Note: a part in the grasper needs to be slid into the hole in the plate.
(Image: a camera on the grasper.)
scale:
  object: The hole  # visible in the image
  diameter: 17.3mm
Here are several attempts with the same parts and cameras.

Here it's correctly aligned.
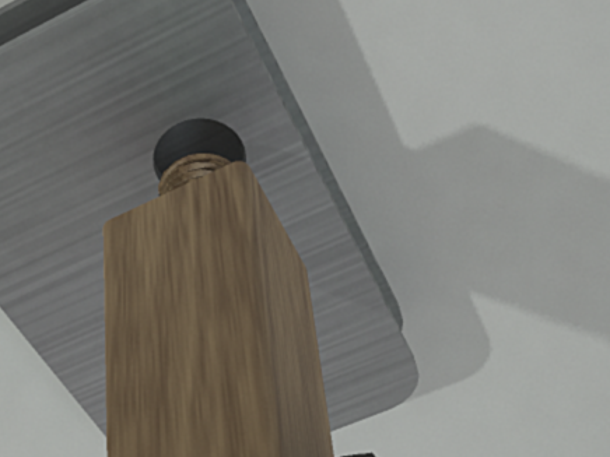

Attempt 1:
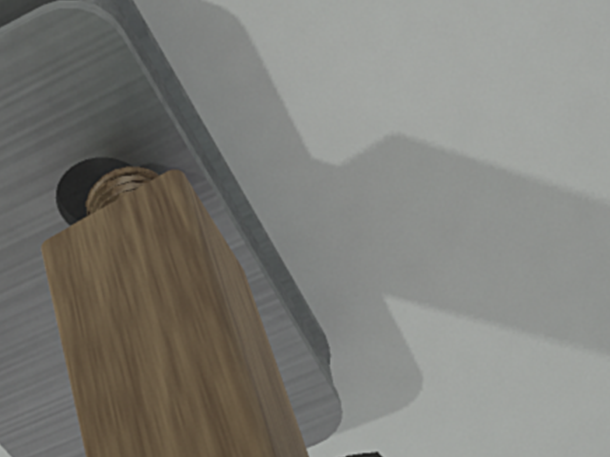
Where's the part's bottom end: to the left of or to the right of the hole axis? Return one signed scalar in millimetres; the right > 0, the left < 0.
4.6
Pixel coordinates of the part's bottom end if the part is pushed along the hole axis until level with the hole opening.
(129,193)

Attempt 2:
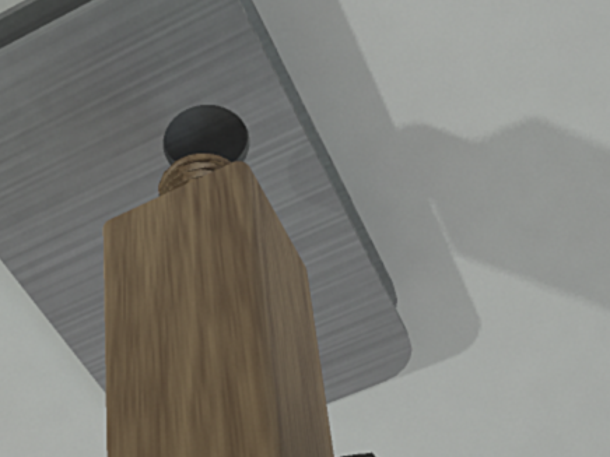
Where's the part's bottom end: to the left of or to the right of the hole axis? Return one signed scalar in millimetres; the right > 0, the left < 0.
-1.6
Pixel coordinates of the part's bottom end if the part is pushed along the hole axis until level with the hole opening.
(196,120)
